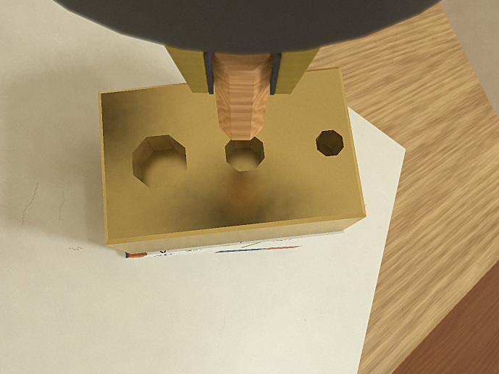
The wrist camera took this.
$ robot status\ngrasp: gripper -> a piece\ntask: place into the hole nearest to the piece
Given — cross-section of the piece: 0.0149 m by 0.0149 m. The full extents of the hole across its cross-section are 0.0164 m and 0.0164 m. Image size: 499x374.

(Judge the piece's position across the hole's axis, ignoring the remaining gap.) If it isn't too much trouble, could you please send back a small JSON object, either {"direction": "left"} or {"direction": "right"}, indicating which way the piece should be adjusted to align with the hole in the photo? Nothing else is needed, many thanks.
{"direction": "right"}
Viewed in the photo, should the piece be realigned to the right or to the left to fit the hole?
Right
